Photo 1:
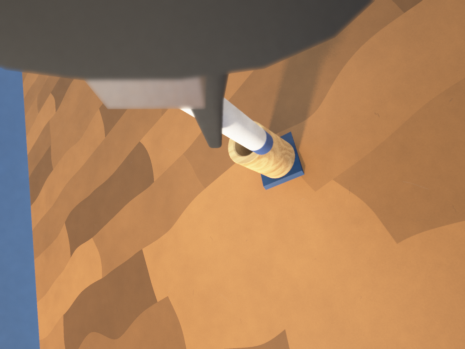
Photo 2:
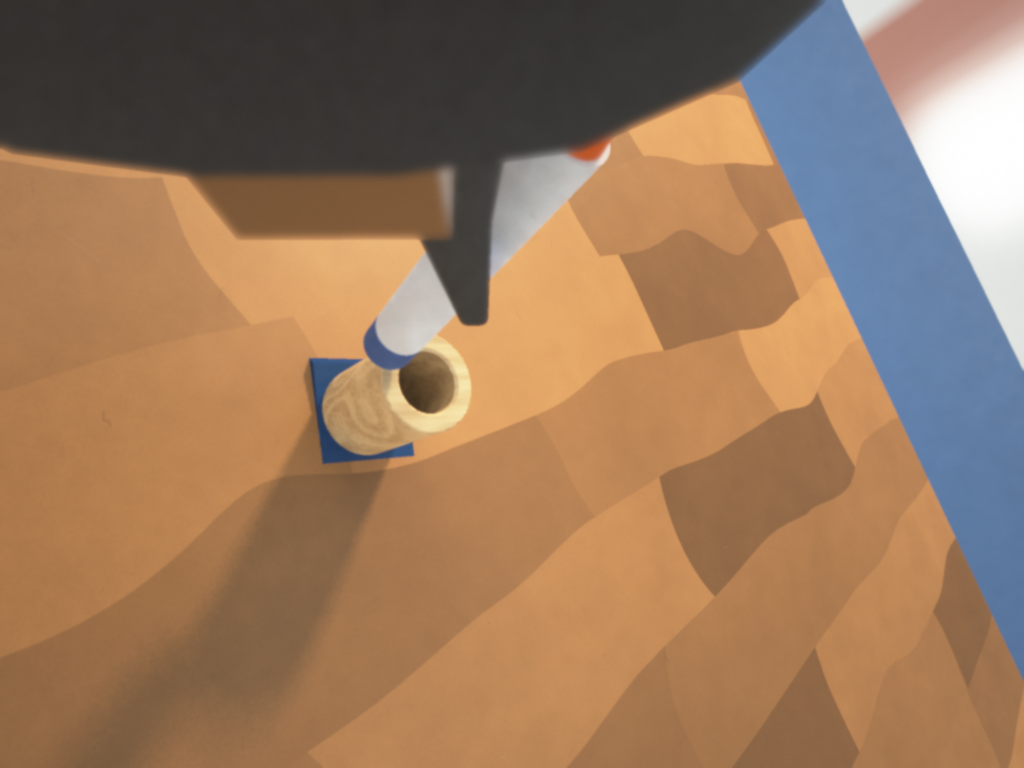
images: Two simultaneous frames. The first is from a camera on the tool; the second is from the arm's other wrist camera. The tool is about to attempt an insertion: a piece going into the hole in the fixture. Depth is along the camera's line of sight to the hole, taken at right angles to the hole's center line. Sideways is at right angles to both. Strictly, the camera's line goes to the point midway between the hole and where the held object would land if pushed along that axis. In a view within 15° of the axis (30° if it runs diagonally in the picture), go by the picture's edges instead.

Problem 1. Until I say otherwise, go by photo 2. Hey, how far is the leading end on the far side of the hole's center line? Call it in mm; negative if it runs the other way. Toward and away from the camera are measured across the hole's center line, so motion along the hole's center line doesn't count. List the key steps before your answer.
Photo 2: leading end at (387, 347), hole at (429, 381)
Photo 1: leading end at (263, 144), hole at (245, 142)
Let g be the gap along the axis, d the offset away from photo 2's camera, and s the offset downward in photo 2
s ≈ -13.4 mm
In photo 2 it looks -6.1 mm out along the axis: 0.57 g + 0.82 d + 0.06 s = -6.1
In photo 1 it looks -3.9 mm across the axis (down is positive): 0.96 d - 0.29 s = -3.9
Solving: g = 2.4 mm, d = -8.1 mm
=> -8.1
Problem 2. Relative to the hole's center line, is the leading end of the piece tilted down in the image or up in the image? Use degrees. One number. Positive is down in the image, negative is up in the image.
9
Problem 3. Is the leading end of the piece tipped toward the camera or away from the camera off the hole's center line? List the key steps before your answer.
Leading end at (387, 347)
50 mm back along its center line: (469, 250)
If it were straight, that would be at (502, 278)
The difference has a component of 13.8 px toward the camera
At about 3.57 px/mm, that's 13.8 / 3.57 = 3.9 mm
Its back end leans asin(3.9 / 50) = 4° that way, so its leading end points away from the camera
=> Away
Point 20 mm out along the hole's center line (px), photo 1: (225, 131)
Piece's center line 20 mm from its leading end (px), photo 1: (248, 133)
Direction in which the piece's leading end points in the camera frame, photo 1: [0.49, 0.18, 0.85]
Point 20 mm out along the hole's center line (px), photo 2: (469, 362)
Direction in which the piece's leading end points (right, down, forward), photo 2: [-0.49, 0.34, 0.80]
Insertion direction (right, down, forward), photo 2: [-0.62, 0.24, 0.75]
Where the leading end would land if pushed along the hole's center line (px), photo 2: (383, 349)
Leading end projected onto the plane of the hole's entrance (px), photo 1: (265, 145)
